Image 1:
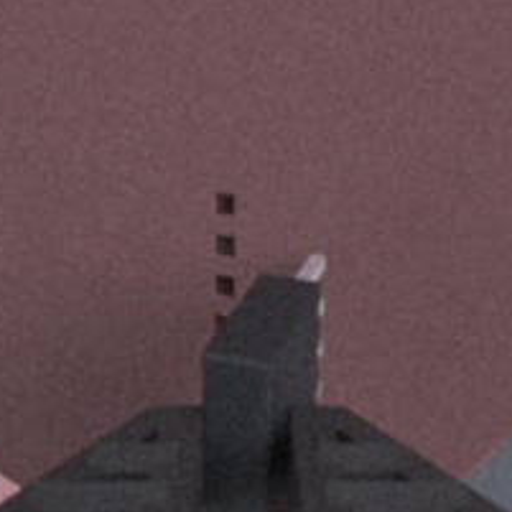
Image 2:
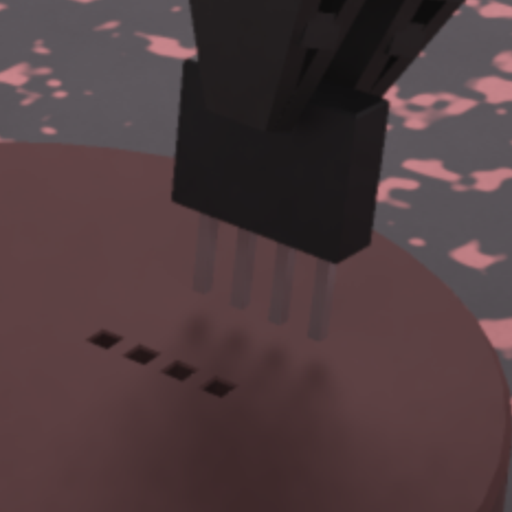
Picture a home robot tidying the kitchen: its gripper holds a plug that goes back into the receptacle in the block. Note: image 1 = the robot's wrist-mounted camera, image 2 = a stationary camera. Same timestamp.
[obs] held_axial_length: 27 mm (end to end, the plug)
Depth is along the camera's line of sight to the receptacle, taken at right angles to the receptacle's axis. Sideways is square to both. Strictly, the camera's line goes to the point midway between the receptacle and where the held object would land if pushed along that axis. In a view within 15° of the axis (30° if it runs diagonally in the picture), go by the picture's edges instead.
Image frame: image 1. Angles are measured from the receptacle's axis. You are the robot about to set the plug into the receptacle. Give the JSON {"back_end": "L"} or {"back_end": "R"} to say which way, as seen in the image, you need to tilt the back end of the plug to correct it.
{"back_end": "L"}
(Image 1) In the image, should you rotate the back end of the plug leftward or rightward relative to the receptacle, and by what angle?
Leftward, 4°
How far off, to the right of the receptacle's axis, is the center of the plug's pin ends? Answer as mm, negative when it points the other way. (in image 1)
12
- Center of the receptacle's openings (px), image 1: x=223, y=267
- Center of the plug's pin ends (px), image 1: x=315, y=324
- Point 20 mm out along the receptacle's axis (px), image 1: x=139, y=344
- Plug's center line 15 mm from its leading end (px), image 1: x=276, y=395
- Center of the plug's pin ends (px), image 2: x=258, y=313
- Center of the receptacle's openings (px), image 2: x=160, y=362
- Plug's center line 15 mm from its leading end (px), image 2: x=272, y=186
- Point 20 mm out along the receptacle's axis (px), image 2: x=163, y=196
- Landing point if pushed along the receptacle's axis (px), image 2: x=258, y=328
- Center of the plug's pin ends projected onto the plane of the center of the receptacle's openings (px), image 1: x=321, y=317
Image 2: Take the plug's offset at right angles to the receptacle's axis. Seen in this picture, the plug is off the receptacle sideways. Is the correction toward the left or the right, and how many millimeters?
Toward the left, 10 mm
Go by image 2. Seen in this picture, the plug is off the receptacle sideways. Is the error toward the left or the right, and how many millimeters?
Toward the right, 10 mm
